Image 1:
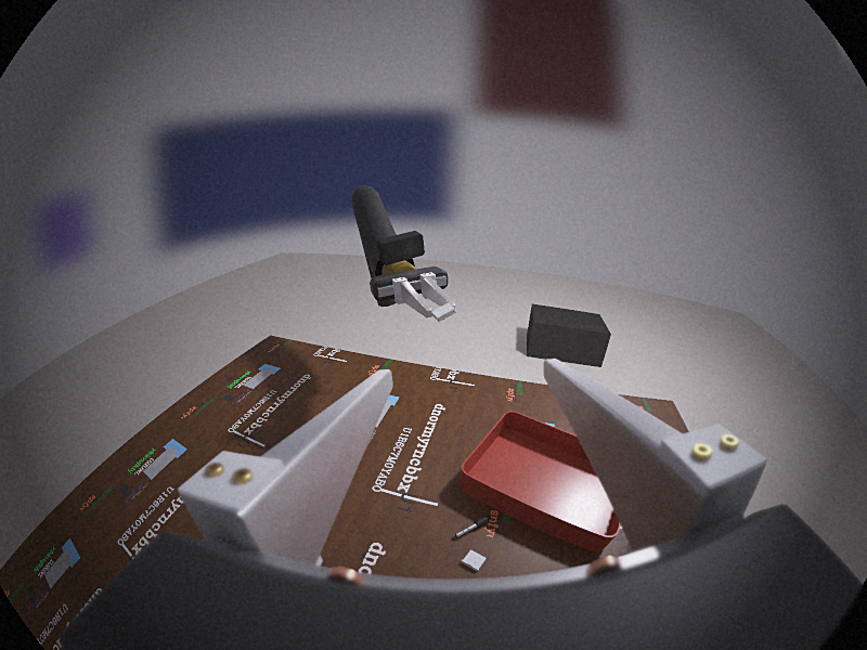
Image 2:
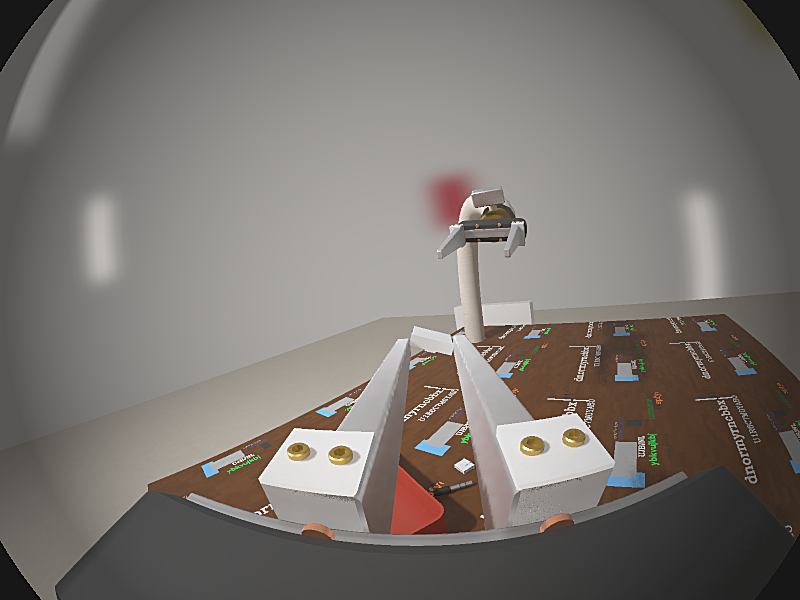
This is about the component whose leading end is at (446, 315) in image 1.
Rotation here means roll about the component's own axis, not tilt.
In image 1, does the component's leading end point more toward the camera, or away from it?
Toward
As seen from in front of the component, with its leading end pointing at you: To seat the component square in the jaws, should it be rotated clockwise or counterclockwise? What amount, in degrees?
Clockwise, 17.9 degrees
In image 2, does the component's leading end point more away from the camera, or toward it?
Away
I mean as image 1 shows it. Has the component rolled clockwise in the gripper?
No
